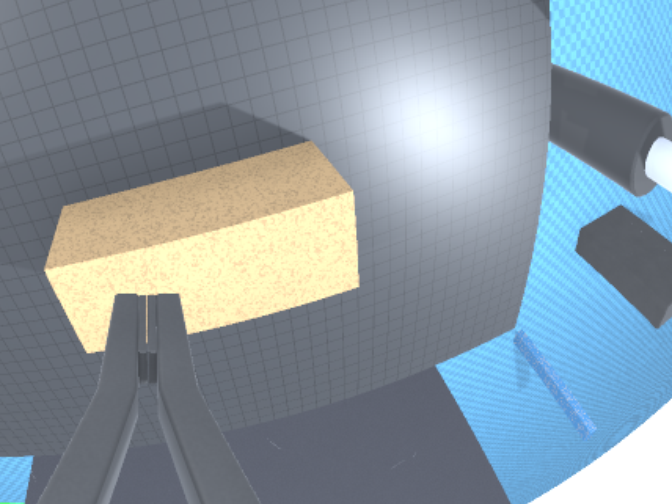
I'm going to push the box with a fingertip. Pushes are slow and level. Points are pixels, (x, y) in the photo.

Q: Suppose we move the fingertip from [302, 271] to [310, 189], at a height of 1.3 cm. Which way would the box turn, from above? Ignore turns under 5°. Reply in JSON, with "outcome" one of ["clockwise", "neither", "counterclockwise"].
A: {"outcome": "counterclockwise"}
